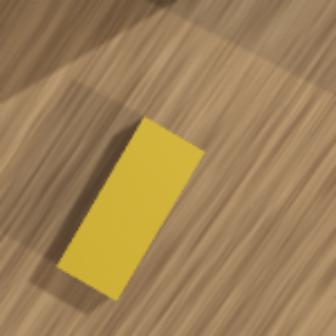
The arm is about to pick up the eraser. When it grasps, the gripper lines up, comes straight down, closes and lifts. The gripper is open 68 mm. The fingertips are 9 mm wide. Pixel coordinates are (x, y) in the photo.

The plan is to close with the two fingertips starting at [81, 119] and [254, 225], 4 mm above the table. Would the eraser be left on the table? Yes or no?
No
